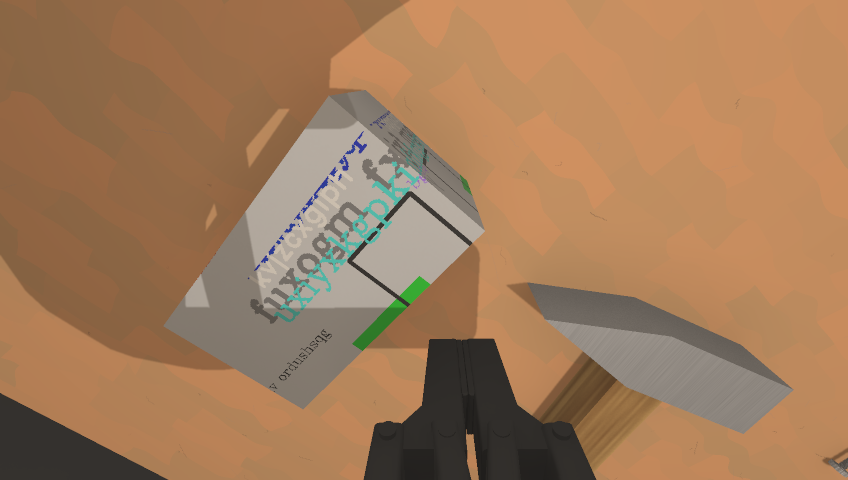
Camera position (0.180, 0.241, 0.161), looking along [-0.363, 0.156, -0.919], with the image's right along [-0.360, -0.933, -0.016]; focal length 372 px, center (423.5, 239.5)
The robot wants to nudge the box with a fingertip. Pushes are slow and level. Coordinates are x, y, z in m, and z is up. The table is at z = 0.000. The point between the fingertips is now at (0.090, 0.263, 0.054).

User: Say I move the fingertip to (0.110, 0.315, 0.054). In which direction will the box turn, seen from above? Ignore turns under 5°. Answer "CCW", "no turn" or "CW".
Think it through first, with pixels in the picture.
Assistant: The push goes from (461, 357) to (308, 355).
In the picture, it goes mostly left.
The center of mass is at (335, 243). Projected to the push's height, it's at (317, 274).
The push's line passes below the center of mass.
Pushing left, below the center of mass, turns it clockwise.
Answer: CW

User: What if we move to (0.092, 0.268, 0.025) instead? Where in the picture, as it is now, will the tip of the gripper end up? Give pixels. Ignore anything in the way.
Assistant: (444, 312)

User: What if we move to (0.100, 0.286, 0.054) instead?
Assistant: (394, 354)
